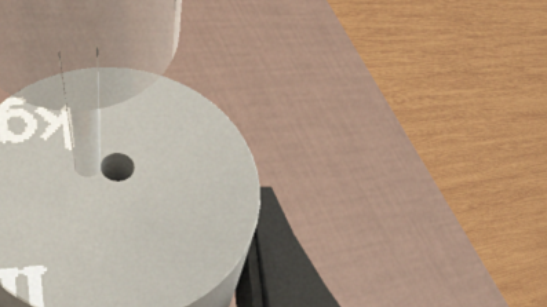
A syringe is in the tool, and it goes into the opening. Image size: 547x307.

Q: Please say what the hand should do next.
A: Tilt the syringe's tail end 2° right, pivoting on its tip. Shift the syringe 4 mm right and 7 mm away from the camera. Then push it straight in.
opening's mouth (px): (117, 167)
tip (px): (87, 166)
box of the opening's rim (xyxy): [100, 152, 134, 181]
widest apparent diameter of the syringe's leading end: 26 px
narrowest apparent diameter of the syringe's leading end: 22 px
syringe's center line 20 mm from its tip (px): (77, 39)
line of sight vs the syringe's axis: 35°
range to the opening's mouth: 10.9 cm
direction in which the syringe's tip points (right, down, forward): [0.03, 0.48, 0.88]
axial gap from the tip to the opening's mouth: 11 mm
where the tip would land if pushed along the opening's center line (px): (88, 216)
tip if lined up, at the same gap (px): (119, 113)
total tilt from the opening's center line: 2°
